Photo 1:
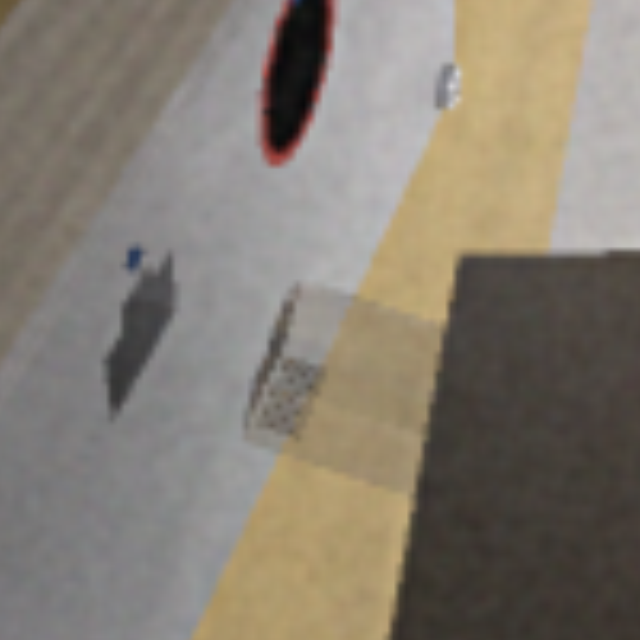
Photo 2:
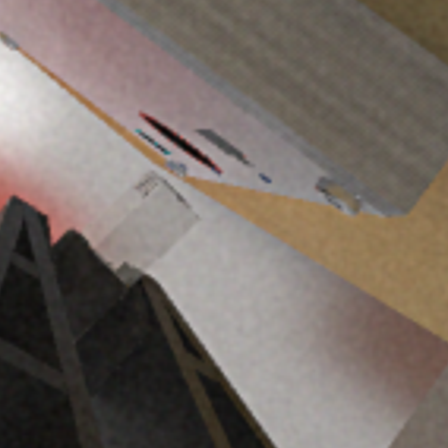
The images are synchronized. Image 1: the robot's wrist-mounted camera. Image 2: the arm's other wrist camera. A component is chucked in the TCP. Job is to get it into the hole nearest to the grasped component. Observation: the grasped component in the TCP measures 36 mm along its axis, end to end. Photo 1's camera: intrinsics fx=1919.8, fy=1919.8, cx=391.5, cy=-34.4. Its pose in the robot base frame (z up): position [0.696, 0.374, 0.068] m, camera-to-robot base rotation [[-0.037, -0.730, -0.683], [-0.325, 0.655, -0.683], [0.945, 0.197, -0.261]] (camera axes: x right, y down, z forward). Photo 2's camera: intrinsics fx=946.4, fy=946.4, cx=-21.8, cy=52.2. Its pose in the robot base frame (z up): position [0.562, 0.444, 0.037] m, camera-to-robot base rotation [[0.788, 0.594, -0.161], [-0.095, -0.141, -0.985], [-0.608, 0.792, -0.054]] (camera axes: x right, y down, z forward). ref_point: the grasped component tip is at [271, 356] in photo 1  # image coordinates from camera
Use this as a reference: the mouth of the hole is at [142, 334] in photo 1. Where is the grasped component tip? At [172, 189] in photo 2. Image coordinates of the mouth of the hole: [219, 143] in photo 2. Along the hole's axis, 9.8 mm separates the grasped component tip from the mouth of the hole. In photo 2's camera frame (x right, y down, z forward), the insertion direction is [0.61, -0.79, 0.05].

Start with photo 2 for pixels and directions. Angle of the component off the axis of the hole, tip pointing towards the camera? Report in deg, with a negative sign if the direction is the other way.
1
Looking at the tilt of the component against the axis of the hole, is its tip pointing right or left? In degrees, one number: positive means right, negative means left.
10
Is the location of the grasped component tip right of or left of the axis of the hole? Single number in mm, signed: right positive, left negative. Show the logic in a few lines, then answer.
Tip at [172, 189], hole at [219, 143]
Gap along the axis ≈ 9.8 mm
Pushed straight in, it lands at [210, 138]
Its miss has a component of 10.1 px left
Scale that way ≈ 6.83 px/mm
Offset = 10.1 / 6.83 = 1.5 mm
Answer: -1.5
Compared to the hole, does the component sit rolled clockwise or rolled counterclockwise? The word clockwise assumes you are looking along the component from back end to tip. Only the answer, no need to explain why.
Clockwise
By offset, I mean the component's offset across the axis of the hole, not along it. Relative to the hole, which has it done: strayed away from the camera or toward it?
away
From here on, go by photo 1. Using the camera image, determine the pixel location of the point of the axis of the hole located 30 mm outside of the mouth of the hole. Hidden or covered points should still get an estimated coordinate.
[519, 436]
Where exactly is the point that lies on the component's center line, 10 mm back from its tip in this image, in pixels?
[395, 399]
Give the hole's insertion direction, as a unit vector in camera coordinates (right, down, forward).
[-0.95, -0.20, 0.26]
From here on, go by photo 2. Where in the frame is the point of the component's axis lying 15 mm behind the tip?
[100, 257]
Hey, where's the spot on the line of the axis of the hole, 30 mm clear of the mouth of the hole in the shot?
[99, 304]
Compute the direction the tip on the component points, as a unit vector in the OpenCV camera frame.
[0.73, -0.69, 0.00]
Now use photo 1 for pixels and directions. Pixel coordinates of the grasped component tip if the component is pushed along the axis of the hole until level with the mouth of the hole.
[154, 325]
